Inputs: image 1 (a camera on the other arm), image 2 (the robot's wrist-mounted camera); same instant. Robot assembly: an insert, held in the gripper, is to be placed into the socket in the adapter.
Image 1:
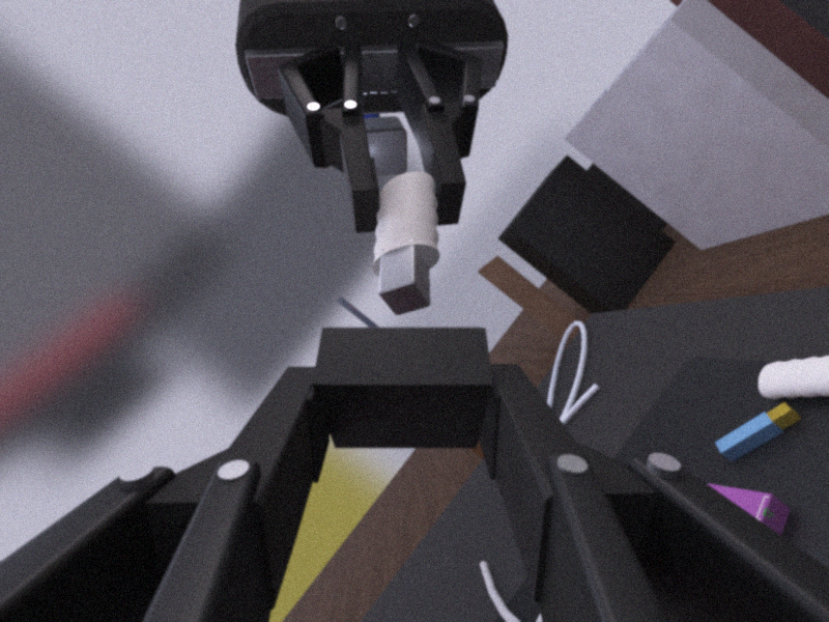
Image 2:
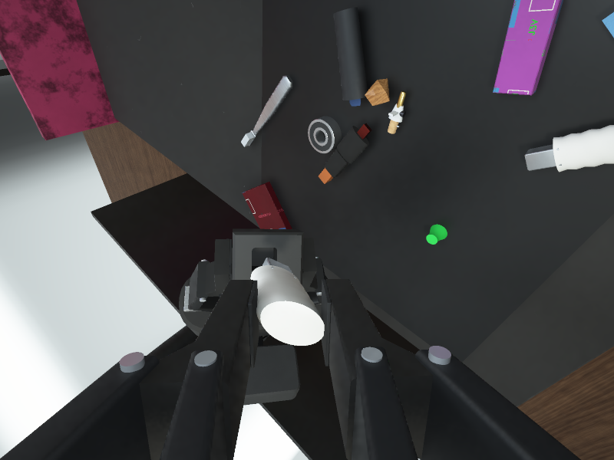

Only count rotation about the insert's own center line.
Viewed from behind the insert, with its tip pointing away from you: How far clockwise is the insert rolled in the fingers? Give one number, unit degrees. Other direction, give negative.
26.8
